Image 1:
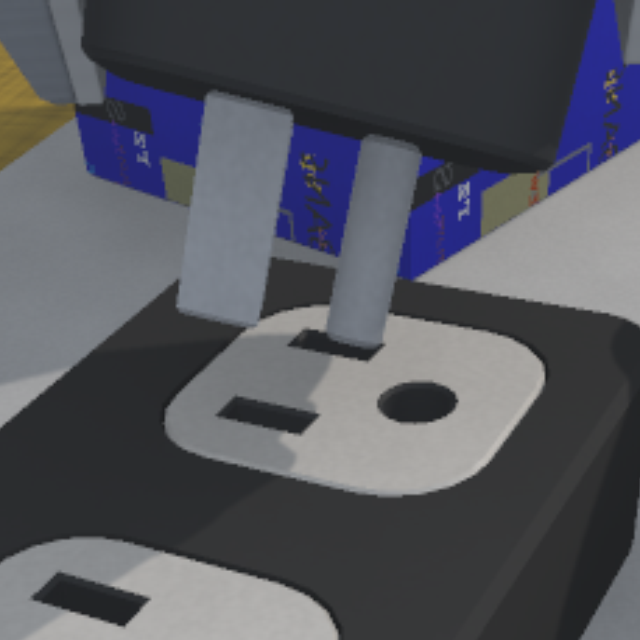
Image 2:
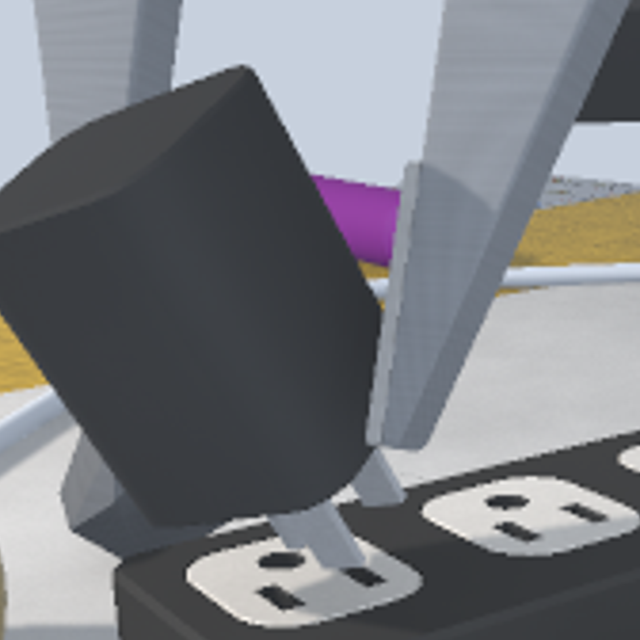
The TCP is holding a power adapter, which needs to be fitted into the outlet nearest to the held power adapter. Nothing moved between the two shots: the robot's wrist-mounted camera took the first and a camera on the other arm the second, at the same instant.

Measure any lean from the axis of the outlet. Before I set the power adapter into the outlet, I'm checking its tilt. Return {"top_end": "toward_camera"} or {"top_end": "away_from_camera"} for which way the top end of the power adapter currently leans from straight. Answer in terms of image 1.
{"top_end": "away_from_camera"}
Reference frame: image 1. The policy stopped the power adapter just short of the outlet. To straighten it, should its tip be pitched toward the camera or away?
Its tip should be pitched away from the camera.
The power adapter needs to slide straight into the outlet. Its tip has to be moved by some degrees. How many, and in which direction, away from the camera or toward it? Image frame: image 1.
22 degrees, away from the camera.
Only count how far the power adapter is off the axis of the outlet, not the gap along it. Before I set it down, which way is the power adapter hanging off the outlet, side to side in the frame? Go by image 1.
Left
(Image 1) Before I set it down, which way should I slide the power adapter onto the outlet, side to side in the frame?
Right
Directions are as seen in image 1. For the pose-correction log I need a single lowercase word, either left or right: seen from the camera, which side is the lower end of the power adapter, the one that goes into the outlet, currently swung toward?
left
